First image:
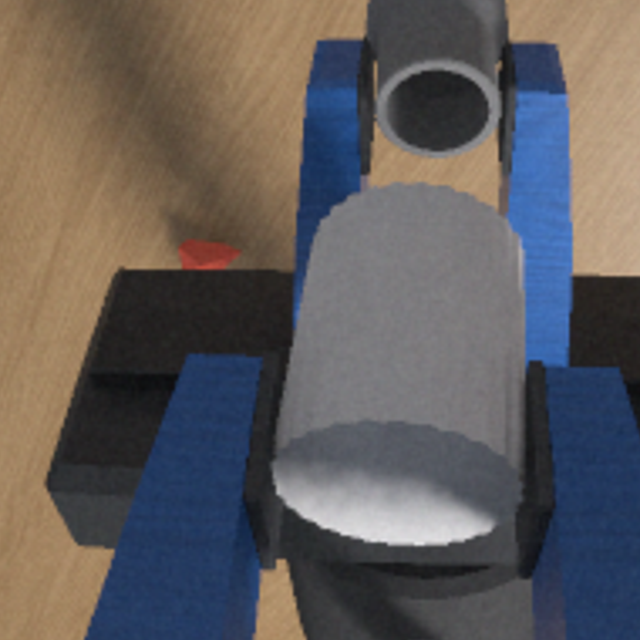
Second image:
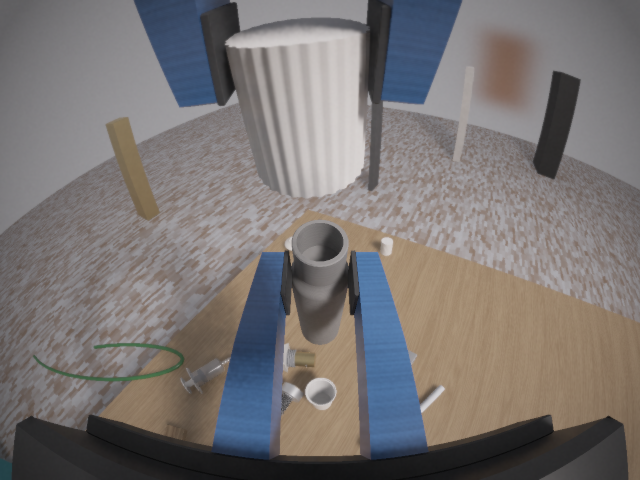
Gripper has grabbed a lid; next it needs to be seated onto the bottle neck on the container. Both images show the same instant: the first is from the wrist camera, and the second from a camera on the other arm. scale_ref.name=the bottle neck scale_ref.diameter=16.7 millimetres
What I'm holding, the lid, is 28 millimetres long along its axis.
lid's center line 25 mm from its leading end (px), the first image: (398, 459)
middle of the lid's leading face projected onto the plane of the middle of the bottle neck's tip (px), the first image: (421, 101)
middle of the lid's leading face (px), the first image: (418, 260)
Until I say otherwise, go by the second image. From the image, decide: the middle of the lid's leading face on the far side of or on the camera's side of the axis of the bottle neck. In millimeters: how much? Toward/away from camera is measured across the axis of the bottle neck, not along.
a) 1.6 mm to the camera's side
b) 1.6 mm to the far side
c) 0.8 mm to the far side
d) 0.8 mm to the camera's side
b
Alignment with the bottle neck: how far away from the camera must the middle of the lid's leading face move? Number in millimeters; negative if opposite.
-1.6
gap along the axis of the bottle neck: 28.4 mm
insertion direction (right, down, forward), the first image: [0.03, -0.76, 0.65]
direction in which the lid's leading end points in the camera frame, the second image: [0.05, 0.57, 0.82]
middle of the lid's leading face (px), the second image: (310, 159)
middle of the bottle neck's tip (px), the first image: (437, 111)
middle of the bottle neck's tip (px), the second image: (320, 241)
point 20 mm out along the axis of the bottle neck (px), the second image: (320, 192)
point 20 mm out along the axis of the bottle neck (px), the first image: (437, 217)
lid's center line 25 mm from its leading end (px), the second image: (298, 46)
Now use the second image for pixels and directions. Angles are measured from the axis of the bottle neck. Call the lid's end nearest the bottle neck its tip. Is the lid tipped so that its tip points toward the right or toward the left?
Its tip points toward the right.
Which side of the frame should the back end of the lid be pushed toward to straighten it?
Right
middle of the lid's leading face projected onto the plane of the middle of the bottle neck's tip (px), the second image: (312, 236)
